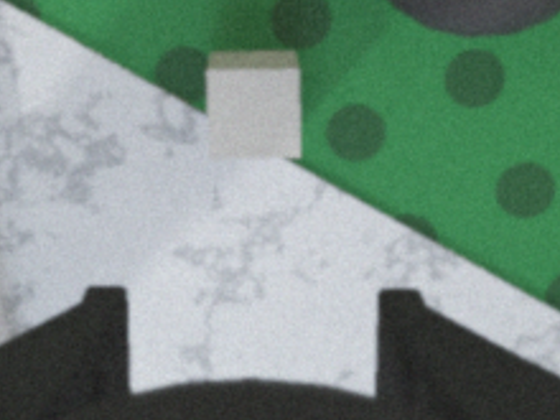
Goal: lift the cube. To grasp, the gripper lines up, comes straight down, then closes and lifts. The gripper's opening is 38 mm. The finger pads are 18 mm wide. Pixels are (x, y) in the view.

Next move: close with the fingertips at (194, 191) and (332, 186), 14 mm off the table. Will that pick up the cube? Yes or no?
No
